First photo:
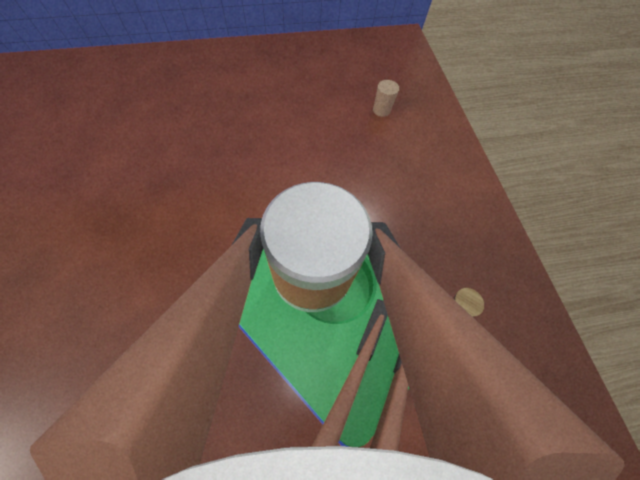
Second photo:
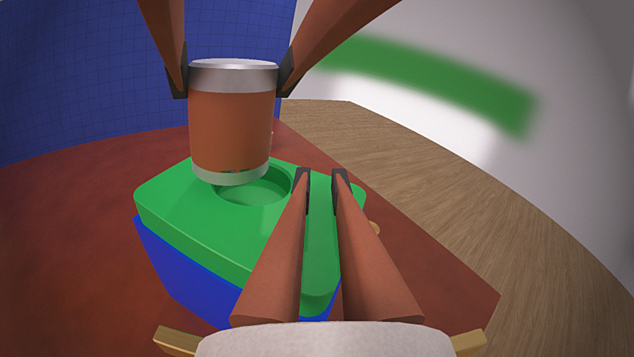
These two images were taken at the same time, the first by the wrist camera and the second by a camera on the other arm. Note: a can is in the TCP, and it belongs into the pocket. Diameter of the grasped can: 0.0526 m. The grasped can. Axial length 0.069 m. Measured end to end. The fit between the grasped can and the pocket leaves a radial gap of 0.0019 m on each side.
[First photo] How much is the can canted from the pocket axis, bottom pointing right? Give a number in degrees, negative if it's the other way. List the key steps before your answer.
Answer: Bottom at (312, 273)
50 mm back along its center line: (315, 243)
If it were straight, that would be at (315, 243)
The difference has a component of 0.0 px right
At about 1.92 px/mm, that's 0.0 / 1.92 = 0.0 mm
Its top leans asin(0.0 / 50) = 0° that way
=> 0
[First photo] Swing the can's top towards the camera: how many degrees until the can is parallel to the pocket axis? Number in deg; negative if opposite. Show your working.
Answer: If it were straight, the can would be seen about 18° from end-on
It's seen about 18° from end-on
Its top leans 18 - 18 = 0°
=> 0
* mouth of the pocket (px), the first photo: (334, 280)
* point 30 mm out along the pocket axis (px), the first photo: (338, 265)
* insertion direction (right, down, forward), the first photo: [-0.02, 0.43, 0.90]
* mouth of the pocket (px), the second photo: (252, 179)
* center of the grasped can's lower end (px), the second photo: (230, 166)
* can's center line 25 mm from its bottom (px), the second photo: (230, 131)
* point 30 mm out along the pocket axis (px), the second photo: (254, 140)
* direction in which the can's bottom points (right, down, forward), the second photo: [-0.17, 0.84, 0.51]
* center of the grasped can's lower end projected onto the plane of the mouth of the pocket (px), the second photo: (230, 180)
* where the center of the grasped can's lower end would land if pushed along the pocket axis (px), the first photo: (311, 278)
